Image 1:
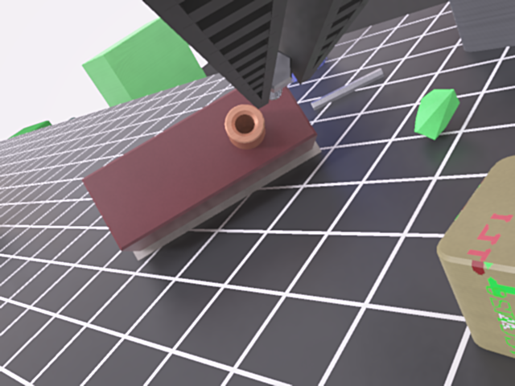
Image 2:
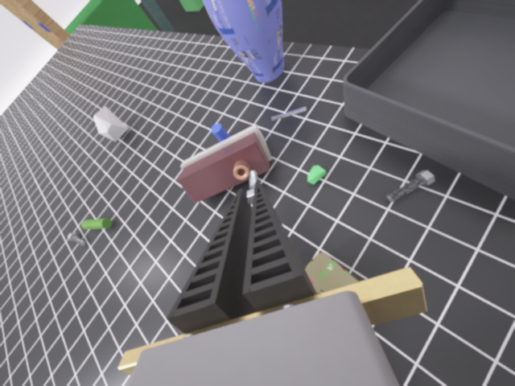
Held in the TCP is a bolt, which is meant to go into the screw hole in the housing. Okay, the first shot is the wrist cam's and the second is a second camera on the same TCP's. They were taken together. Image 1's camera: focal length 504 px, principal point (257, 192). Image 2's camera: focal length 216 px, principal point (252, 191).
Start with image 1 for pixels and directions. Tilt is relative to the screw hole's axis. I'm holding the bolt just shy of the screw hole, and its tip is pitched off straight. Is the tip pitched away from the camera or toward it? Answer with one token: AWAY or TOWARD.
AWAY
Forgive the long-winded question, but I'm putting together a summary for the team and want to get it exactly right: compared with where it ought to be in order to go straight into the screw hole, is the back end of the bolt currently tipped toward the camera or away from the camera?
Toward
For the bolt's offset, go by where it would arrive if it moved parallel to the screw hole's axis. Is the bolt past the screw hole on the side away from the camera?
Yes
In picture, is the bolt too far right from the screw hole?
Yes
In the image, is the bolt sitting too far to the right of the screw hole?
Yes
